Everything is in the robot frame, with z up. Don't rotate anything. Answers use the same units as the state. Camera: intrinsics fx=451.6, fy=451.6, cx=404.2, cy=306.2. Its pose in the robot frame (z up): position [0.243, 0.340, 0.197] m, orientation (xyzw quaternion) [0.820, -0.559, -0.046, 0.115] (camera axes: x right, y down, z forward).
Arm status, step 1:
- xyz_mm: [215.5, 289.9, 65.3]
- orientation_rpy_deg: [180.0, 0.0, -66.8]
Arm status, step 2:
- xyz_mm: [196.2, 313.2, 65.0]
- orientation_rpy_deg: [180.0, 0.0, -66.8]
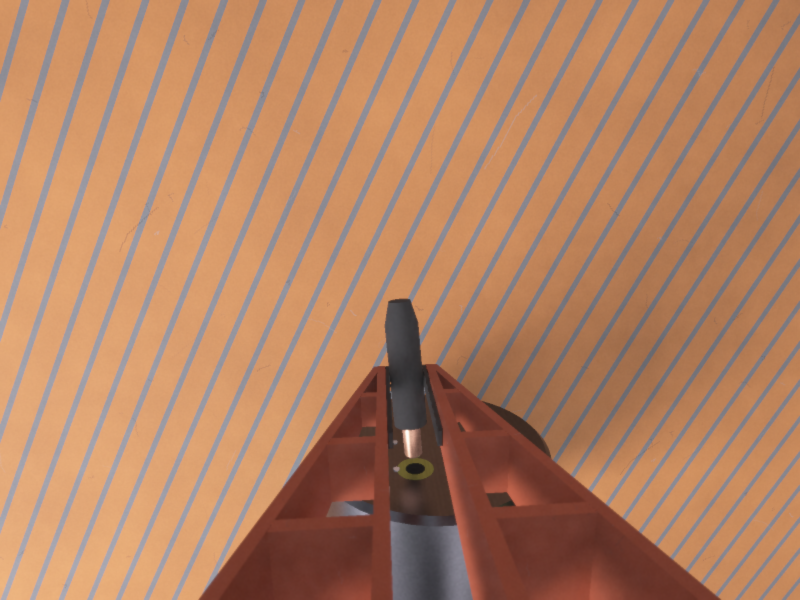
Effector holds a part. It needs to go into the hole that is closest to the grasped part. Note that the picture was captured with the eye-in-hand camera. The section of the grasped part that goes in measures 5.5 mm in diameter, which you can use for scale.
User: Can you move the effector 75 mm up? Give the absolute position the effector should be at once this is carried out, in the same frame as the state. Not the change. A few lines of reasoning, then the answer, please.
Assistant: Now at [196.2, 313.2, 65.0]
Move by [0.0, 0.0, 75.0]
x: 196.2 + 0.0 = 196.2
y: 313.2 + 0.0 = 313.2
z: 65.0 + 75.0 = 140.0
So: [196.2, 313.2, 140.0]
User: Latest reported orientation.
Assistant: [180.0, 0.0, -66.8]
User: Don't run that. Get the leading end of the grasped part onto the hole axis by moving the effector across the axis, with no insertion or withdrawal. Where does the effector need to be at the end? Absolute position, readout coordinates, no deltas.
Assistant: [196.3, 312.9, 65.4]
